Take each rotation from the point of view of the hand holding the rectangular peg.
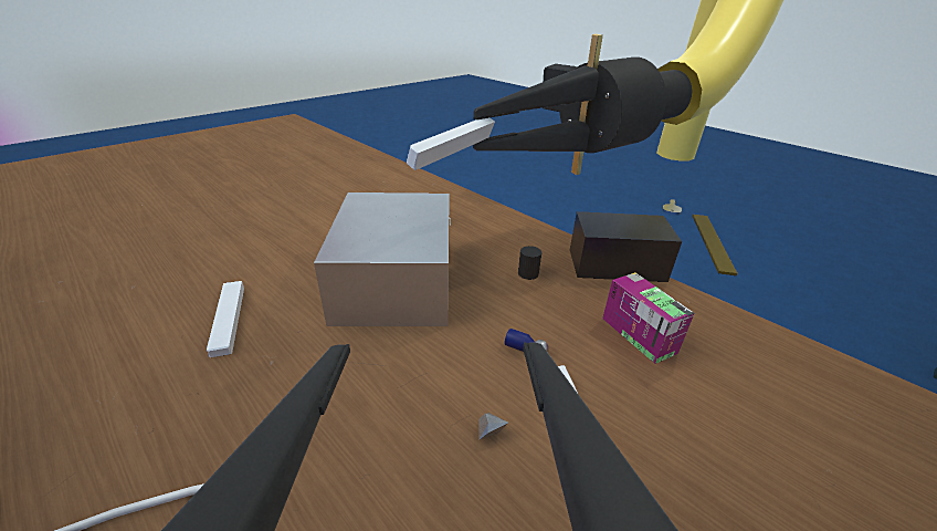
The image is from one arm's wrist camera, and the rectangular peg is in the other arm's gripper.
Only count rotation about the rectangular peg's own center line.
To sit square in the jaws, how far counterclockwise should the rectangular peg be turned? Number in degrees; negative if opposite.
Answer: -22
